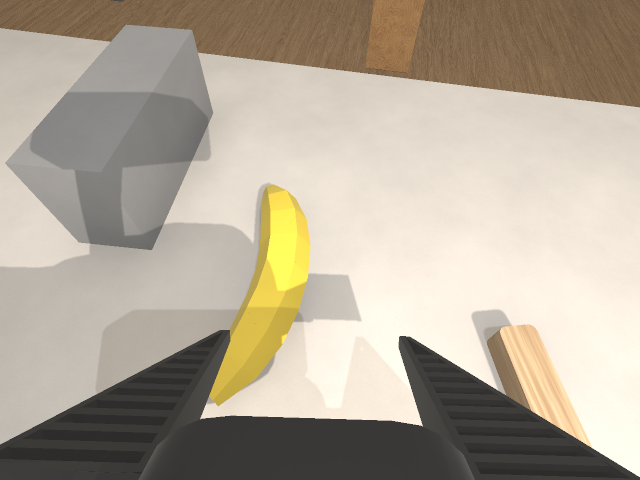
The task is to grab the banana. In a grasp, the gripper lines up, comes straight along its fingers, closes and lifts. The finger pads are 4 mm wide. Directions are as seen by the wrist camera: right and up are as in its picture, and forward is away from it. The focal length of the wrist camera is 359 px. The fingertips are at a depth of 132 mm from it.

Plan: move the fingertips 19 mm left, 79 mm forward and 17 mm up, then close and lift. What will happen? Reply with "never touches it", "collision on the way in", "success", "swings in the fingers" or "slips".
success

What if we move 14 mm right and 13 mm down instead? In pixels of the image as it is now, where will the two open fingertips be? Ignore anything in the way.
(267, 371) and (436, 377)

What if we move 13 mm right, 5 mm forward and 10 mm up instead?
(266, 306) and (429, 312)

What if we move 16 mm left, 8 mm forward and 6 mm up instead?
(194, 315) and (354, 320)

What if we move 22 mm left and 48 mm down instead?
(169, 465) and (337, 470)

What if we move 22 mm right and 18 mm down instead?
(288, 385) and (457, 390)

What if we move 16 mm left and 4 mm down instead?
(185, 346) and (354, 351)

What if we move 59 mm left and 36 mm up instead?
(70, 236) and (239, 242)

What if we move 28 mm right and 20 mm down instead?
(306, 391) and (474, 396)
